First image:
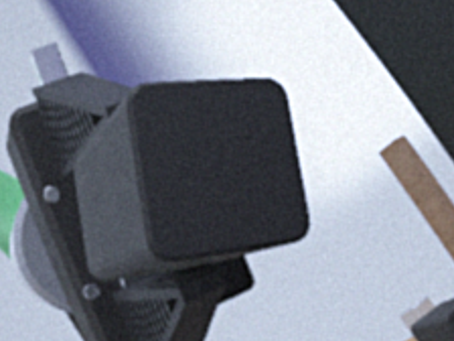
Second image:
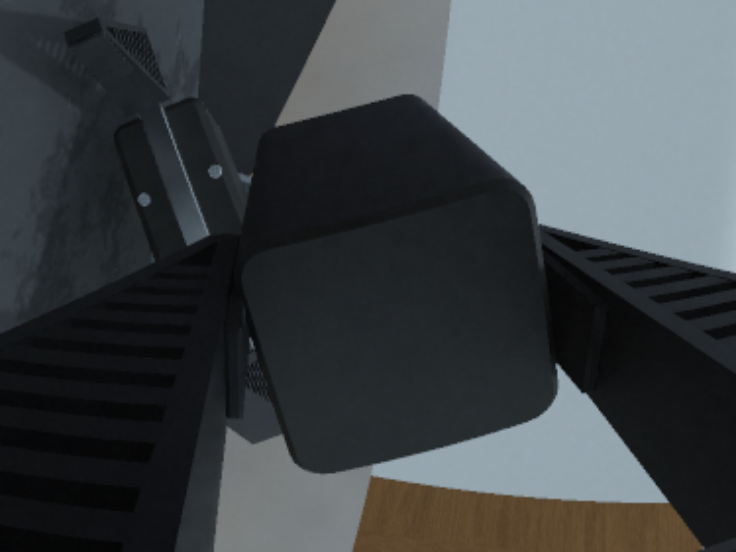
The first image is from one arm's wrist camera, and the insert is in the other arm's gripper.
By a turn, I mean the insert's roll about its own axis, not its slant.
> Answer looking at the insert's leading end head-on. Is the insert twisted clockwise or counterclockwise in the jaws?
Clockwise

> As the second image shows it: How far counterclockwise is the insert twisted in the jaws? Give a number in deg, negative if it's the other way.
+14

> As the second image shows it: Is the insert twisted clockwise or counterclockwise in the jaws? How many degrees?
14° counterclockwise

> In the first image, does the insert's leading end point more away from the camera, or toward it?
Toward

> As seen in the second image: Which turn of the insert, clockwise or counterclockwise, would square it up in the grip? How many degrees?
14° clockwise
